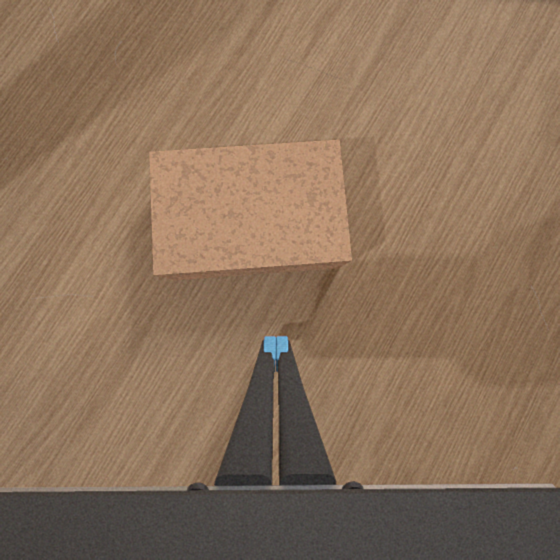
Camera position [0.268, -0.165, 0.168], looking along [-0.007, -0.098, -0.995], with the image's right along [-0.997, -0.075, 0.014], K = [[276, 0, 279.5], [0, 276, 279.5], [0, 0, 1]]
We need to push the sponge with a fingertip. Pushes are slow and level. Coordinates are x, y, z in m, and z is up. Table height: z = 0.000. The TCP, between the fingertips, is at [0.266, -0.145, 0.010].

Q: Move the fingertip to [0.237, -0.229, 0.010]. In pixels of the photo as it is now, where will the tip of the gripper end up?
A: [334, 202]

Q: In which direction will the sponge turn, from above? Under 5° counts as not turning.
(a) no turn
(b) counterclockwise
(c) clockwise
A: b

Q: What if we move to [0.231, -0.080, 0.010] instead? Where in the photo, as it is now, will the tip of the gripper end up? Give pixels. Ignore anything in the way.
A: [332, 469]
